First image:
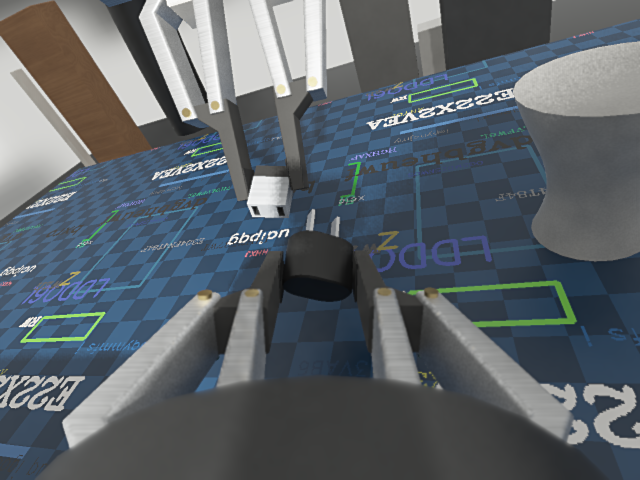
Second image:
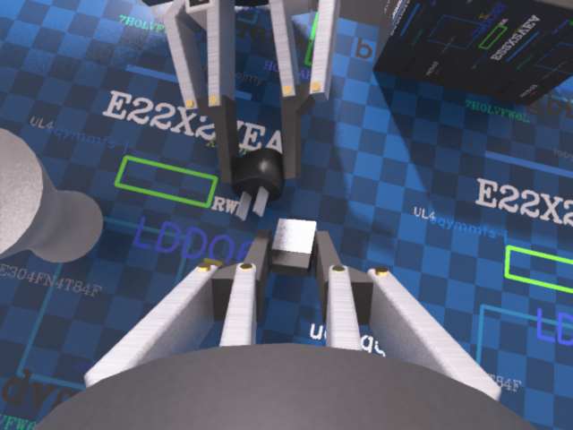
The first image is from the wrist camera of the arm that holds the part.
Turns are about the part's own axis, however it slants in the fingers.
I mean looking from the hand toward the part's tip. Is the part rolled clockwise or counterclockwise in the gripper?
Clockwise
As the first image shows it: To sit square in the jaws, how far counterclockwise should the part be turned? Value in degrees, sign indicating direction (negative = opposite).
22.0
